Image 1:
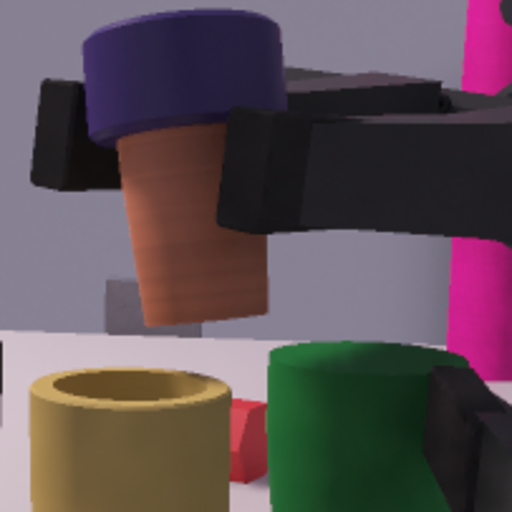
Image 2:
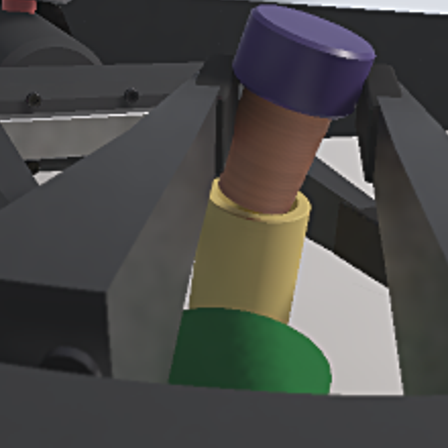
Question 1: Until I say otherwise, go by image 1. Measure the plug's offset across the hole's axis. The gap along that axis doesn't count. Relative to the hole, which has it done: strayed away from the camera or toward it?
away
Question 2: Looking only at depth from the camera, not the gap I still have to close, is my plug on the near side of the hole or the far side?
It's on the far side.
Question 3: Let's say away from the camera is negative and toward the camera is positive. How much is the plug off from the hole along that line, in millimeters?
-11 mm
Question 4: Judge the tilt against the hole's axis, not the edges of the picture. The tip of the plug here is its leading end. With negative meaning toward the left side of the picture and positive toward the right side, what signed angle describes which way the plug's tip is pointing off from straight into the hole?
+7.0°
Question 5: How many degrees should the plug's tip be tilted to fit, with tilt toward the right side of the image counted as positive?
-7.0°
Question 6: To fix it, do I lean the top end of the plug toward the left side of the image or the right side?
Right side
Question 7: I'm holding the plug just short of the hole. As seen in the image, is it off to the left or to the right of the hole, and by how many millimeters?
To the right, 10 mm
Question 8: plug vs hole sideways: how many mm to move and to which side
10 mm, left
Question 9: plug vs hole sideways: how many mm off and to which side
10 mm, right
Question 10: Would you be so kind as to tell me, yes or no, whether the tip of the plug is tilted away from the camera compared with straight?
No
